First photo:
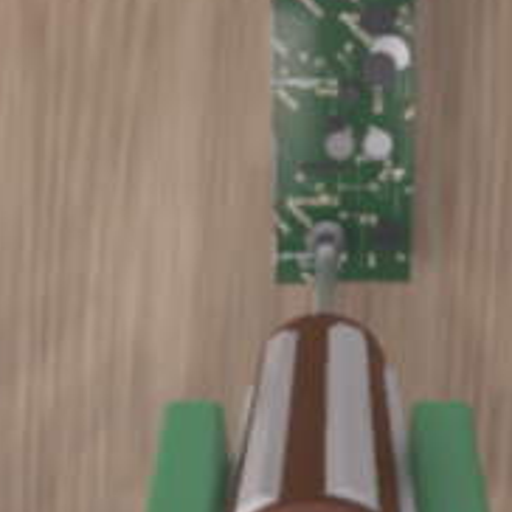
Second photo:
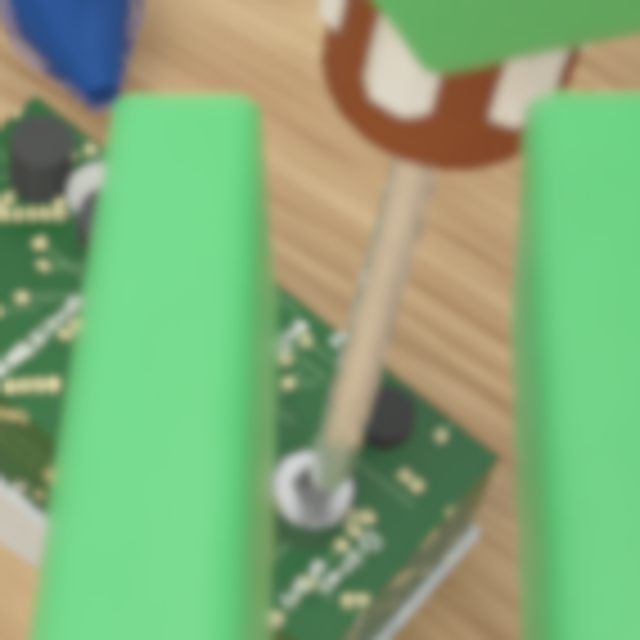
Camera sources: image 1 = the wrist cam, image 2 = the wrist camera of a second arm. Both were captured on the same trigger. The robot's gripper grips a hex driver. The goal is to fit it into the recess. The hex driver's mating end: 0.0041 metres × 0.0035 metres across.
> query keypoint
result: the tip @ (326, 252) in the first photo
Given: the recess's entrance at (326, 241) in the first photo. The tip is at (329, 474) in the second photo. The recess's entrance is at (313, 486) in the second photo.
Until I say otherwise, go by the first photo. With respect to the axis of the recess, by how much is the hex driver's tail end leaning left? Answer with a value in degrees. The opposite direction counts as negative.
1

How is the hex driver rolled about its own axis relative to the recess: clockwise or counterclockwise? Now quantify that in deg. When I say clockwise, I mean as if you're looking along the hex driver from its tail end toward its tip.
Unclear from this view: probably between 4° clockwise and 24° counterclockwise. I'd look again from closer, or from another side.

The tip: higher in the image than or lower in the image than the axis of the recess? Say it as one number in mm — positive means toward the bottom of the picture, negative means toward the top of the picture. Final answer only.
1.3
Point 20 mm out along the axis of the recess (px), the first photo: (327, 266)
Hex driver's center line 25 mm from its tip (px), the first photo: (325, 285)
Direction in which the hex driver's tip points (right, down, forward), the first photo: [0.02, -0.35, 0.94]
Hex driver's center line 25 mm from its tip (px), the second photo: (363, 353)
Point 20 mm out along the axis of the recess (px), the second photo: (341, 389)
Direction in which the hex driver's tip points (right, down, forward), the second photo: [-0.14, 0.58, 0.80]
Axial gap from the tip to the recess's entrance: 4.2 mm
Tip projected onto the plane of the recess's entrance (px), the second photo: (323, 493)
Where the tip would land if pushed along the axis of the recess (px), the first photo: (326, 247)

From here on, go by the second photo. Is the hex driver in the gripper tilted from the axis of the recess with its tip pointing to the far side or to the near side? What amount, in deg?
1° to the far side
